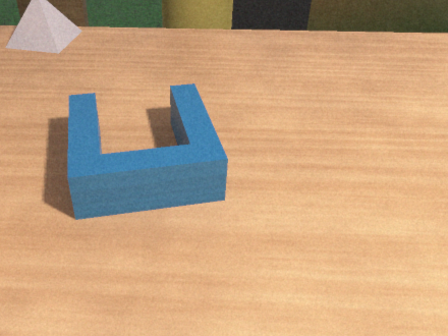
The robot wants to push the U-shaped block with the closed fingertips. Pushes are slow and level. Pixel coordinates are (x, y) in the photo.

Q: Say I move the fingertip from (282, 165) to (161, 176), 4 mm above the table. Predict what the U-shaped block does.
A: It slides, and turns clockwise by about 25° (seen from above).
